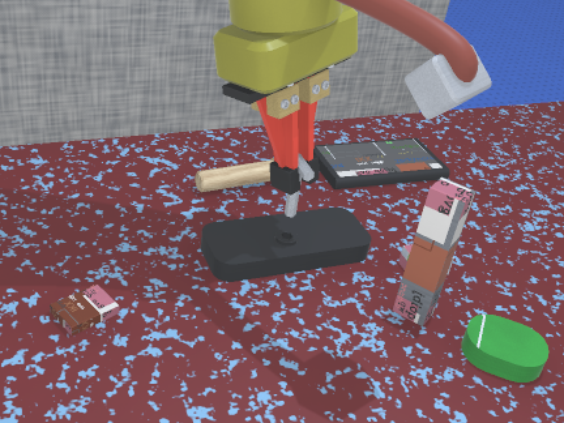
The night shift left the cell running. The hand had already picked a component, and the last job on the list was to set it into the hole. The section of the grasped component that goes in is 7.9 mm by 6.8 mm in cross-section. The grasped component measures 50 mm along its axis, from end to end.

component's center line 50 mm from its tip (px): (298, 156)
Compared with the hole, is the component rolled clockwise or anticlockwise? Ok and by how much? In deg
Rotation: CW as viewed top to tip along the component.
Hard to tell from this view: probably between 28.0° clockwise and 18.0° anticlockwise. A closer look or another angle would help.
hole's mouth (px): (286, 235)
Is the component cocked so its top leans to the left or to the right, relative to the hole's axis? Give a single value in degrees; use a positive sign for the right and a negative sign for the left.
-1.2
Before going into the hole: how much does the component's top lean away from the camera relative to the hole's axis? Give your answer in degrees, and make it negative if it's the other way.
-8.1
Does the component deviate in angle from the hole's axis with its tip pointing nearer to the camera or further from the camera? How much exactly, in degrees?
further, 8.1°
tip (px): (290, 214)
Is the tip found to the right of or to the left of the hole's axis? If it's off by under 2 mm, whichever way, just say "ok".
ok
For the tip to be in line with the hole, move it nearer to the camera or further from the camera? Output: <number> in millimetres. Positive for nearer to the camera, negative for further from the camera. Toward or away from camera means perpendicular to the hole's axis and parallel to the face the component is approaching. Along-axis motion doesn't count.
-1.3
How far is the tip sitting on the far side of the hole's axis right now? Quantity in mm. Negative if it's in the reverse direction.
-1.3
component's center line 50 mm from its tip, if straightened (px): (301, 150)
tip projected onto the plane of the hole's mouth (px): (286, 236)
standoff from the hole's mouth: 19.0 mm
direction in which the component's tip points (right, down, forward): [-0.05, 0.74, 0.67]
